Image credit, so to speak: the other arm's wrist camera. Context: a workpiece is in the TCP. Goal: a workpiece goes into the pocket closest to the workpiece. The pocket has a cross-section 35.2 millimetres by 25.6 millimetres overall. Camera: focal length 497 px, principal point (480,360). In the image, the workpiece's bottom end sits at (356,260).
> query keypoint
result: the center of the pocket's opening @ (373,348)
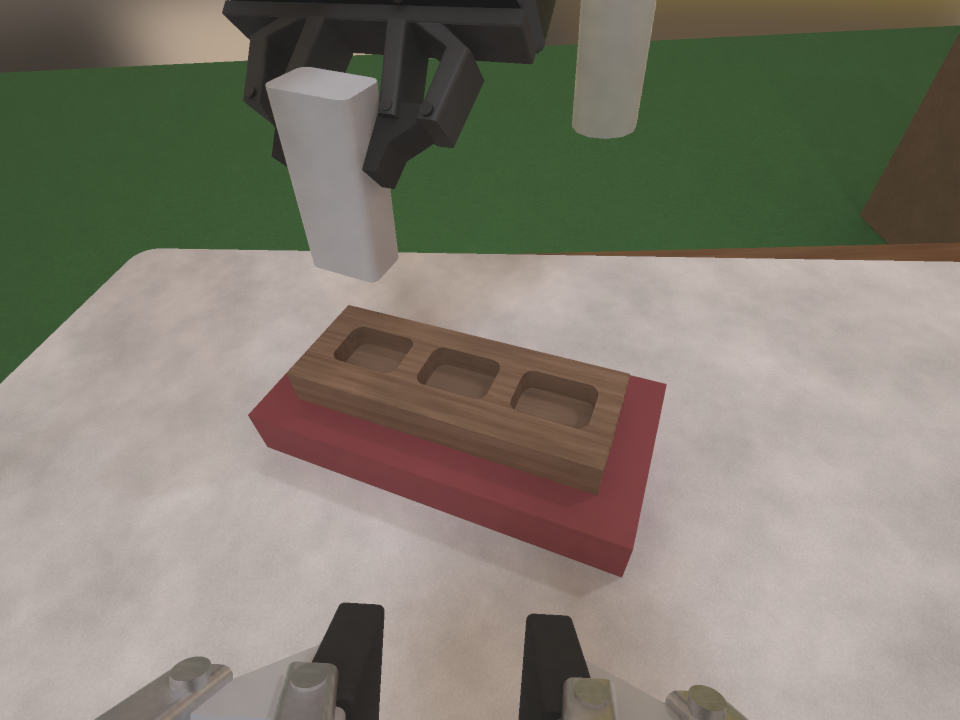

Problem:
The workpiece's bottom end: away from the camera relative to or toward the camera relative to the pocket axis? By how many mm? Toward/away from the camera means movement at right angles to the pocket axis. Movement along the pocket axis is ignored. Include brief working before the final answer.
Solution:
Tip at (356,260), pocket at (373,348)
Gap along the axis ≈ 48.8 mm
Pushed straight in, it lands at (378,342)
Its miss has a component of 4.9 px away from the camera
Scale that way ≈ 1.34 px/mm
Offset = 4.9 / 1.34 = 3.7 mm
=> Away, 3.7 mm

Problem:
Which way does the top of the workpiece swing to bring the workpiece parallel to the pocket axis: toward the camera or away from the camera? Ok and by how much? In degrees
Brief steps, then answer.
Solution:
If it were straight, the workpiece would be seen about 58° from end-on
It's seen about 55° from end-on
Its top leans 58 - 55 = 3° toward the camera, so its tip points away from the camera
=> Away, 3°

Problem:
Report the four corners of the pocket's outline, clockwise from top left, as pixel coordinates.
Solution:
(357,324), (416,340), (391,375), (329,357)

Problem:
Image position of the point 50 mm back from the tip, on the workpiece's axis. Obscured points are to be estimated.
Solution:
(334,144)

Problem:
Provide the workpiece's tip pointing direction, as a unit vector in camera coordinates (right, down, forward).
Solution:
[-0.02, 0.69, 0.73]
